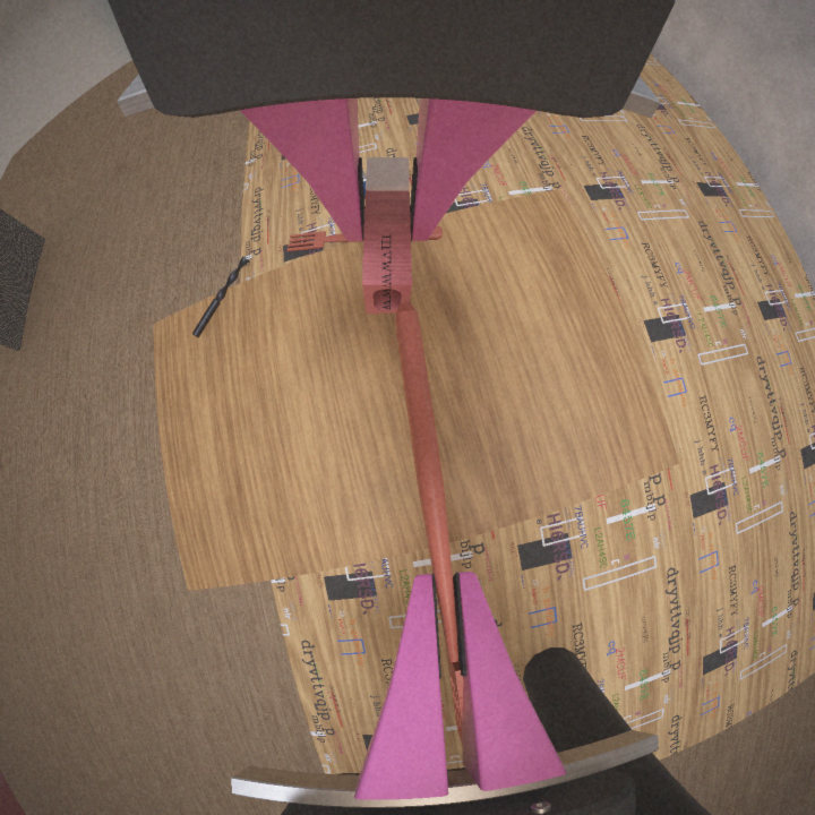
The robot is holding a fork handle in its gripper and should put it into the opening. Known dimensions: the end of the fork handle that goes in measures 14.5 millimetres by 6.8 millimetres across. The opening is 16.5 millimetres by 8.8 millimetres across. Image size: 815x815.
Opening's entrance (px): (387, 300)
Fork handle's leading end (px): (404, 307)
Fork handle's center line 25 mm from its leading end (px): (415, 384)
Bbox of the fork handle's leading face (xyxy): [398, 302, 411, 313]
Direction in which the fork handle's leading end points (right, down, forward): [-0.14, -0.98, 0.15]
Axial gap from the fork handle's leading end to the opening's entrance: 2.7 mm
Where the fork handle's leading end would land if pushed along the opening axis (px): (404, 300)
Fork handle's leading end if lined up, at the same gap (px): (387, 307)
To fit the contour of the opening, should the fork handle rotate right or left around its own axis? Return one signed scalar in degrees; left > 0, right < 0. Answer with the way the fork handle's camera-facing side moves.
1
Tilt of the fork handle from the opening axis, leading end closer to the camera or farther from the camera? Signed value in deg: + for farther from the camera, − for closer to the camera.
0
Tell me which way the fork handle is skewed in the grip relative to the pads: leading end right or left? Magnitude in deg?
7° left
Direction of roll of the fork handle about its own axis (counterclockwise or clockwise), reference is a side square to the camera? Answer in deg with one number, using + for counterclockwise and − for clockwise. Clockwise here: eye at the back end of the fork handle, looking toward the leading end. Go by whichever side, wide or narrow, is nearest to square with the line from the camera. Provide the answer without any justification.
-6
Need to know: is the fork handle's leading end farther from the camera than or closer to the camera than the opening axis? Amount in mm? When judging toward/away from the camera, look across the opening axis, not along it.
0.4 mm farther
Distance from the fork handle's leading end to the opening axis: 5.6 mm
